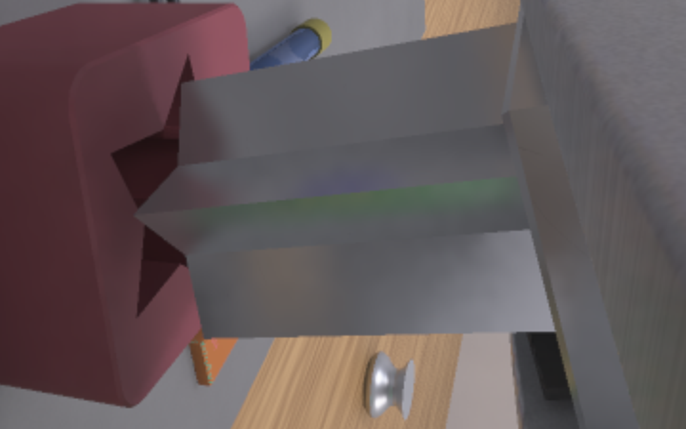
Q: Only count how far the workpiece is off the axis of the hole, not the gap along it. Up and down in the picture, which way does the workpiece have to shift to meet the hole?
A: Up
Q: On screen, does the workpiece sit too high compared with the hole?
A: No
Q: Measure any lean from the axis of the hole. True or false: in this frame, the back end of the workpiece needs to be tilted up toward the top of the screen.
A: False
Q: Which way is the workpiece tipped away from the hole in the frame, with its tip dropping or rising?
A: dropping
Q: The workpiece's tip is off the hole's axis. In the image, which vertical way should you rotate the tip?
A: Up
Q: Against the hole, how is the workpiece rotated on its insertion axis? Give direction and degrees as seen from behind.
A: Anticlockwise 15°
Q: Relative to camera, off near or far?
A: Near
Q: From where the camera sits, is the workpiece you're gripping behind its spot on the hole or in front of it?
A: In front
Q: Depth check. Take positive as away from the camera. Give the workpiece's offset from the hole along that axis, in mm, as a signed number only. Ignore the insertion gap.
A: -5.9
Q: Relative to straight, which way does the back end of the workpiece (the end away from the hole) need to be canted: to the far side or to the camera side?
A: Far side
